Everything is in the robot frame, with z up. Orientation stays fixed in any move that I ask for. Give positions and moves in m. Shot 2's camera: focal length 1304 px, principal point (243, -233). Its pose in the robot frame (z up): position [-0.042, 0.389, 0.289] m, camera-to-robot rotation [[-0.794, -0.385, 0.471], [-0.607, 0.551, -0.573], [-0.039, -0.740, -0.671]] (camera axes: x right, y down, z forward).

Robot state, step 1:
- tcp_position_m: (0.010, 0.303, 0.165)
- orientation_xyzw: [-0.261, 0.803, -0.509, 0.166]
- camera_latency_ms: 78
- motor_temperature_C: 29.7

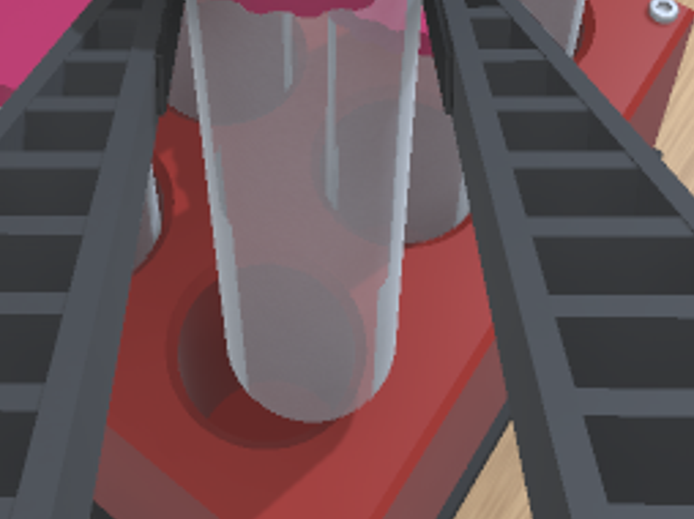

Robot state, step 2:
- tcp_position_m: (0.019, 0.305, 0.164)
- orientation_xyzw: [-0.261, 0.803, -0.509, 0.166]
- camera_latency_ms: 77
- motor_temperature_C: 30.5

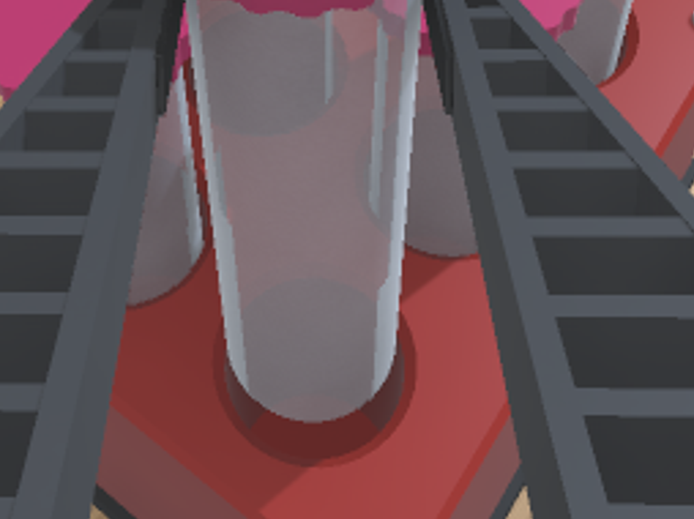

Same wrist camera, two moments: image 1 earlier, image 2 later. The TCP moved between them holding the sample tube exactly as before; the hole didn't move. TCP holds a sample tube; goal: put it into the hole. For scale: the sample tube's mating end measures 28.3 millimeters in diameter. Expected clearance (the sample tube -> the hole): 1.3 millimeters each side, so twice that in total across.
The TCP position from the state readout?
(0.019, 0.305, 0.164)

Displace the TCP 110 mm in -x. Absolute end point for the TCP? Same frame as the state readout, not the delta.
(-0.091, 0.305, 0.164)
